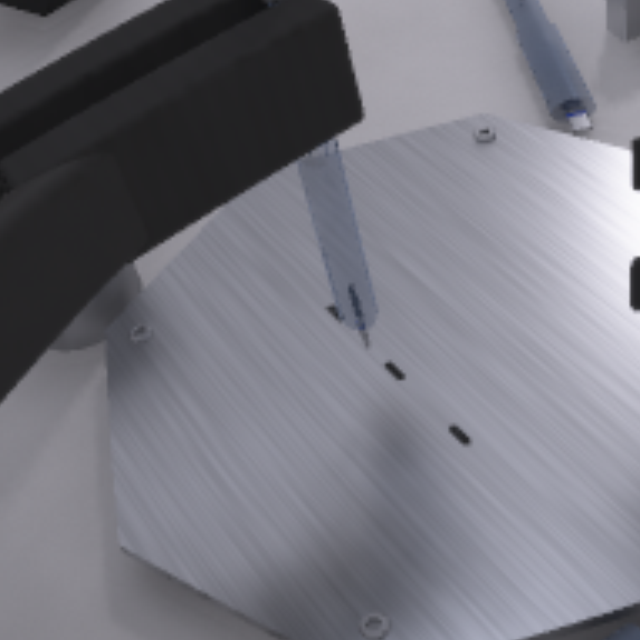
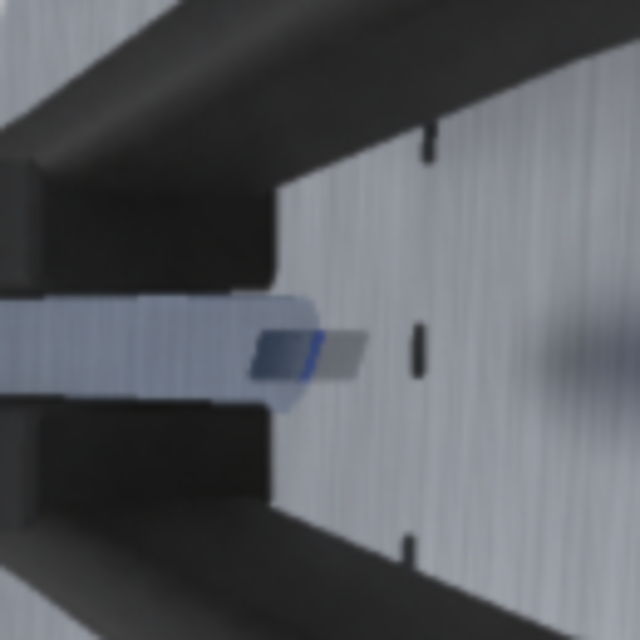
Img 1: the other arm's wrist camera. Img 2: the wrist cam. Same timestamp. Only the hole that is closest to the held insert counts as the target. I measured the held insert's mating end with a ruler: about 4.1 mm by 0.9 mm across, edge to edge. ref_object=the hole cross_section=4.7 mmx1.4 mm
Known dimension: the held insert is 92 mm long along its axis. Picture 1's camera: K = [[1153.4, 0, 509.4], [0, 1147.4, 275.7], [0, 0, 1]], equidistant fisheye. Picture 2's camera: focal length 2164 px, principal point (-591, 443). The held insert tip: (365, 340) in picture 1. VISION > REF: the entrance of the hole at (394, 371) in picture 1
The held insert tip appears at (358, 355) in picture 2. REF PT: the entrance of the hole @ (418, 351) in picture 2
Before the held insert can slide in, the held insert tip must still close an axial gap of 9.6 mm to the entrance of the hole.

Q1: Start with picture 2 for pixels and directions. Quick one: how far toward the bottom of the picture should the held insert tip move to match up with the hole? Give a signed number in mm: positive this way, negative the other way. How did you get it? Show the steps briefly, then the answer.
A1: Tip at (358, 355), hole at (418, 351)
Gap along the axis ≈ 9.6 mm
Pushed straight in, it lands at (451, 355)
Its miss has a component of 4.7 px toward the bottom of the picture
Scale that way ≈ 12.63 px/mm
Offset = 4.7 / 12.63 = 0.4 mm
So: -0.4
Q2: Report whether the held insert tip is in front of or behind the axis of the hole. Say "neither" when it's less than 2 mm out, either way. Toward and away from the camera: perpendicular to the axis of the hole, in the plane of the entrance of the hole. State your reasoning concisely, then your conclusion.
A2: Picture 2: tip at (358, 355), hole at (418, 351)
Picture 1: tip at (365, 340), hole at (394, 371)
Let g be the gap along the axis, d the offset away from picture 2's camera, and s the offset downward in picture 2
s ≈ 0.4 mm
In picture 2 it looks 4.2 mm out along the axis: 0.68 g + 0.73 d = 4.2
In picture 1 it looks -3.0 mm across the axis (right is positive): 0.9 d - 0.44 s = -3.0
Solving: g = 9.5 mm, d = -3.1 mm
So: in front
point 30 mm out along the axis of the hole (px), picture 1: (359, 230)
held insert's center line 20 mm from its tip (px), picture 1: (340, 243)
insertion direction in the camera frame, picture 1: [0.09, 0.70, 0.70]
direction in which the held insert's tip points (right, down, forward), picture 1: [0.09, 0.71, 0.70]
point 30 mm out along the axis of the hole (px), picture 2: (117, 349)
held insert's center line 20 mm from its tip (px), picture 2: (150, 354)
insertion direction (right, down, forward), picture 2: [0.93, -0.01, 0.38]
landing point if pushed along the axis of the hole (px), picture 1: (376, 380)
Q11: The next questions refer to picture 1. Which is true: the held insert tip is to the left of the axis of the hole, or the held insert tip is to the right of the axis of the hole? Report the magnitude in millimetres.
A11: 3.1 mm left
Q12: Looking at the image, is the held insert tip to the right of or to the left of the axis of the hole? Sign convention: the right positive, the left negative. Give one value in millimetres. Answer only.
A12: -3.1
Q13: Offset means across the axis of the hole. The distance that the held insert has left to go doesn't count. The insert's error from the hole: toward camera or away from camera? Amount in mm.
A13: Toward camera, 1.0 mm.
